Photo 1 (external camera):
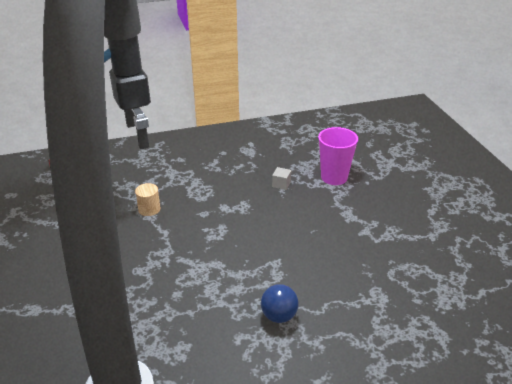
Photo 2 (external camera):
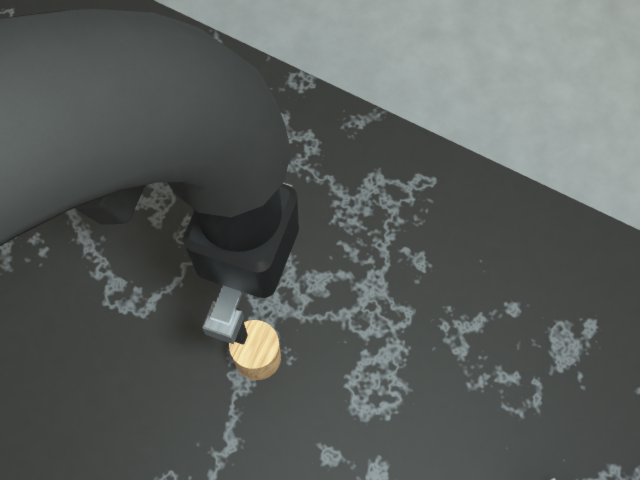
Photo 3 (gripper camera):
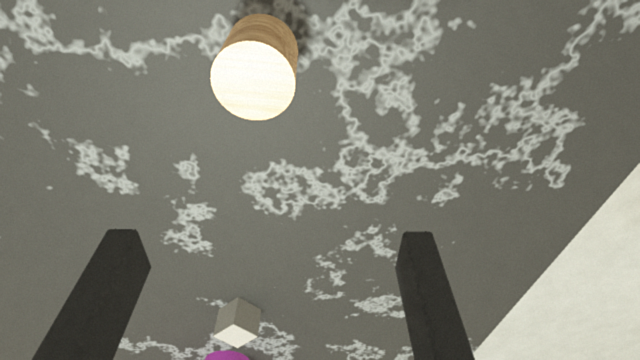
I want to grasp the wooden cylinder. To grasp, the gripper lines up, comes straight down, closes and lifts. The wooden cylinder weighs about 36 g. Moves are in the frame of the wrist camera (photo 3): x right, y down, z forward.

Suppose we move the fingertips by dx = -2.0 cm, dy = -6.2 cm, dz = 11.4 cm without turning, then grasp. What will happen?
A finger catches its edge, and pushes it aside.

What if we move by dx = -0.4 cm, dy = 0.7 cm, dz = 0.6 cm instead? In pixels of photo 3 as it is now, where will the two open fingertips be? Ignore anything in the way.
(143, 267) and (381, 268)

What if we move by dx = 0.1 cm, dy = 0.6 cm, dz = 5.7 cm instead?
(208, 237) and (372, 238)

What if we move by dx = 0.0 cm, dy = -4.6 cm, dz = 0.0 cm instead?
(147, 82) and (397, 87)

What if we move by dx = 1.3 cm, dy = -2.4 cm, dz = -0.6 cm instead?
(186, 160) and (450, 164)
